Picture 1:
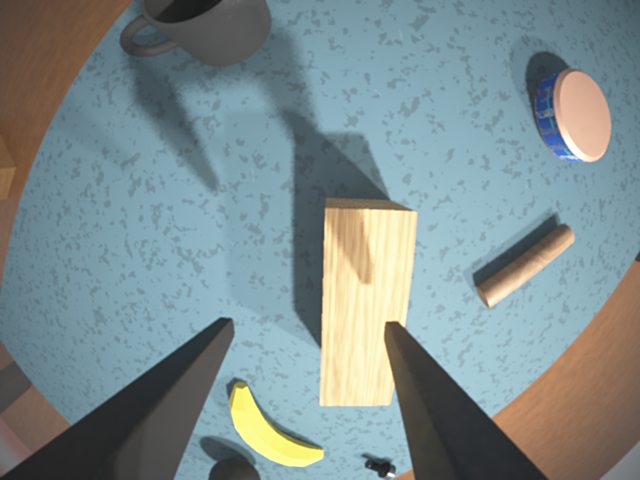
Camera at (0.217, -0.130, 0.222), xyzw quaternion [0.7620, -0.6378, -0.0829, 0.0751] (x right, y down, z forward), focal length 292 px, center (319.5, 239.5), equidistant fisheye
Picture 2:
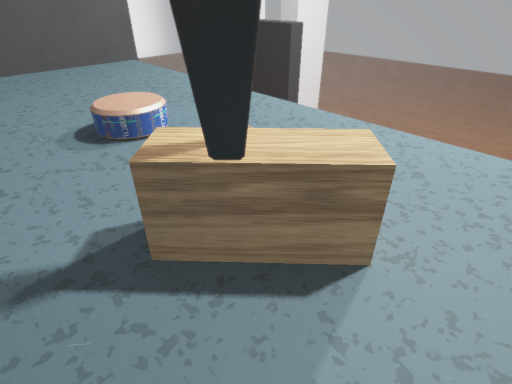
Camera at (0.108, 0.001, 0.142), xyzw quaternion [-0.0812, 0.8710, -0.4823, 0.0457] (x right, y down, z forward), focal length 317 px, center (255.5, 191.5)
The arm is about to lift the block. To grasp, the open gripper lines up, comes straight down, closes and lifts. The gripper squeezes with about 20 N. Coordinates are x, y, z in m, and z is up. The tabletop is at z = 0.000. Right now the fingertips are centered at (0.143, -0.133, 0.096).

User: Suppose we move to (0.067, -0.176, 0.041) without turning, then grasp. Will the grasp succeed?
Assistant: Yes.

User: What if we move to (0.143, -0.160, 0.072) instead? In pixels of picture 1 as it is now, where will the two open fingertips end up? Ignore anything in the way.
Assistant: (291, 316) and (421, 315)

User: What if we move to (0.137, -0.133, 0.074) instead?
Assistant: (244, 316) and (375, 319)
